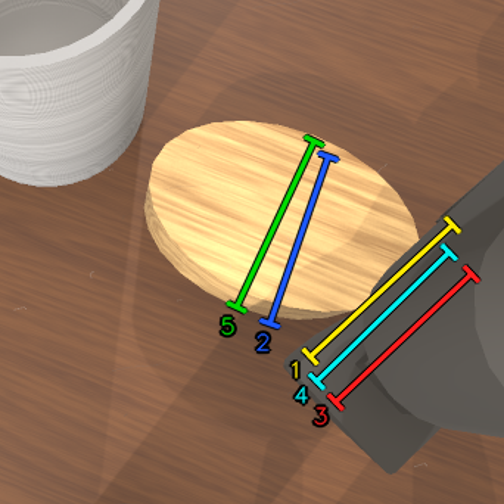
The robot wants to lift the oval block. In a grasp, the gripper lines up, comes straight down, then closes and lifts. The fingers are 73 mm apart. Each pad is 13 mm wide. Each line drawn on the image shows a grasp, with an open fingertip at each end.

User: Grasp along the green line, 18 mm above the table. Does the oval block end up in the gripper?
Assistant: Yes.
